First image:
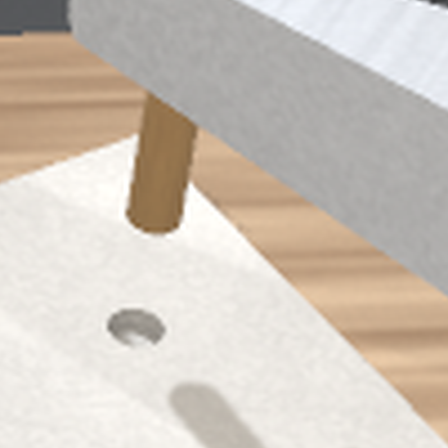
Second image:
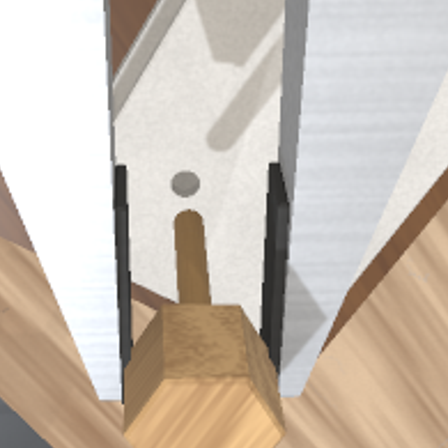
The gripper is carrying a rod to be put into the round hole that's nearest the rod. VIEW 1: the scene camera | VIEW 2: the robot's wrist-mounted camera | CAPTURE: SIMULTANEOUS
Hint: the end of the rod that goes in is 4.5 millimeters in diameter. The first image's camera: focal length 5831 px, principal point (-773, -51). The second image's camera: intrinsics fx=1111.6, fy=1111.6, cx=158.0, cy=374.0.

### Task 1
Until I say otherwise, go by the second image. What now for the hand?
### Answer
It's lined up and straight, so guide it straight in.
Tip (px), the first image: (153, 216)
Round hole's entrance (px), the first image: (136, 327)
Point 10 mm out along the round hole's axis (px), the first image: (151, 236)
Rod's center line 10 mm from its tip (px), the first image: (169, 122)
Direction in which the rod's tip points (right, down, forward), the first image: [-0.03, 0.78, 0.63]
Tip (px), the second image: (188, 222)
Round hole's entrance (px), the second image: (185, 184)
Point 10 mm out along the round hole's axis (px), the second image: (188, 215)
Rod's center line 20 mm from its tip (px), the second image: (194, 295)
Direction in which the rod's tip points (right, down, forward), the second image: [-0.02, -0.60, 0.80]
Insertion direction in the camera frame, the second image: [-0.02, -0.61, 0.80]
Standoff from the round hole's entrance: 12.2 mm
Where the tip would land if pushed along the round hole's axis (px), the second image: (185, 184)
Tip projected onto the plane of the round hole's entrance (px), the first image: (135, 327)
